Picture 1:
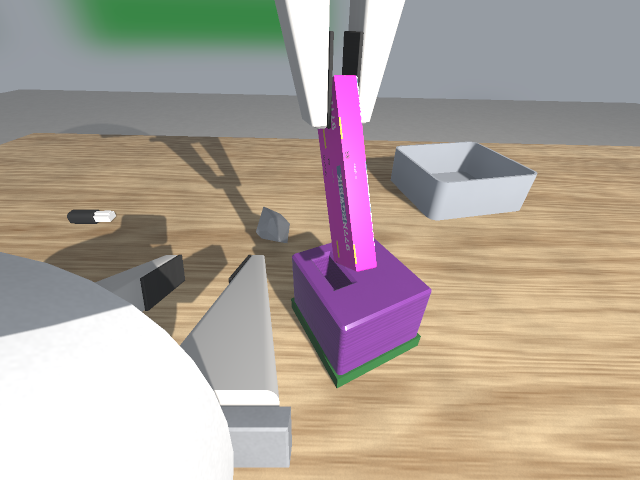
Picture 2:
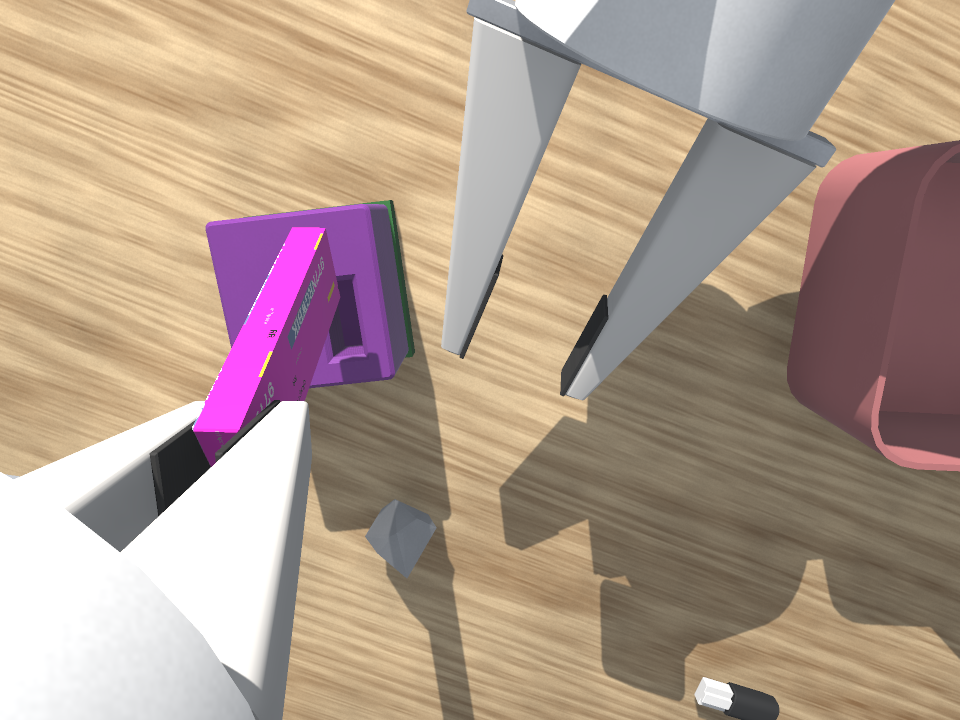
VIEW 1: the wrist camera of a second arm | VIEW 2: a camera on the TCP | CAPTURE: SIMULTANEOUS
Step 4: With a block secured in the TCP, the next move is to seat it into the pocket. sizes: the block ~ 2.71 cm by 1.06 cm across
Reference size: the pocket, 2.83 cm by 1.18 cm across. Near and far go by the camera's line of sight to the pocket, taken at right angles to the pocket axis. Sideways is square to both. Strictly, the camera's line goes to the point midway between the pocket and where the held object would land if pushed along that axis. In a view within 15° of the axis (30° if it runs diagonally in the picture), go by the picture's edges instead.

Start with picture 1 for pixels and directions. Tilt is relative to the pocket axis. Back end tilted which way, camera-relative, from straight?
Away from the camera.

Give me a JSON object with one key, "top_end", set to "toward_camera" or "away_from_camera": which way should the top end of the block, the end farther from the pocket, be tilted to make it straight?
{"top_end": "toward_camera"}

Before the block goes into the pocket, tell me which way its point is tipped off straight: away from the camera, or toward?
Toward

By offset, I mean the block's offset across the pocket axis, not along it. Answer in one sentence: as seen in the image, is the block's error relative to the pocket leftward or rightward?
Its error is rightward.

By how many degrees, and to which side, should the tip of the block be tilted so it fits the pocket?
10.9° to the left

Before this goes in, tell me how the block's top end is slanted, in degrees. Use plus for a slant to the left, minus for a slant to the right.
+10.9°

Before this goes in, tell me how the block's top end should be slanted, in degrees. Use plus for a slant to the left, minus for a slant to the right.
-10.9°

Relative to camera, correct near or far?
Far
